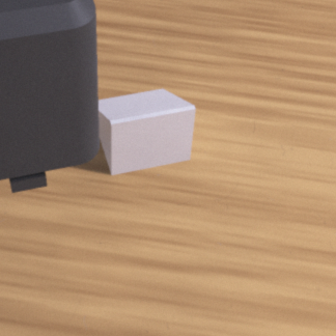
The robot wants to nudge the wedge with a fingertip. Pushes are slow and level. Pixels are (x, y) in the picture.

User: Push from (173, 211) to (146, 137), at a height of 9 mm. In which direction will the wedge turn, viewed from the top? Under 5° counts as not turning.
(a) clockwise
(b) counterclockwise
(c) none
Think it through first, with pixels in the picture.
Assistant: In the picture, it goes mostly up.
The center of mass is at (142, 124).
The push's line passes through the center of mass.
Pushing up, through the center of mass, slides it with almost no turn.
Answer: c
